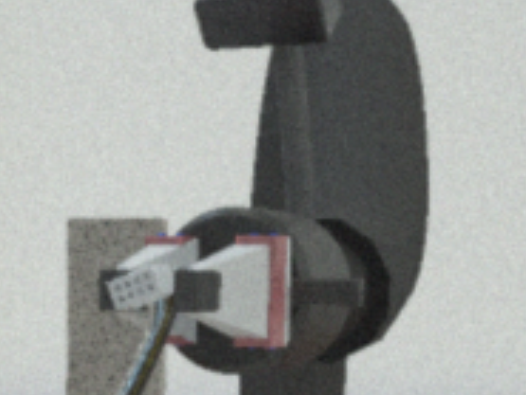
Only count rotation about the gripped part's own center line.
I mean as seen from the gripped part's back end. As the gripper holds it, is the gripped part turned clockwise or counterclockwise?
Clockwise
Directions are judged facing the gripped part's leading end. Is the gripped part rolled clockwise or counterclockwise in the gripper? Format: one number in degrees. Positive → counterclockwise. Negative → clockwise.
21
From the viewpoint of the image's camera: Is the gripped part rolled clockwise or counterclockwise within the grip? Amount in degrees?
21 degrees counterclockwise
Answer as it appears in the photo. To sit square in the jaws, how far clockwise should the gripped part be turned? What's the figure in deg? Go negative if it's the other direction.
21
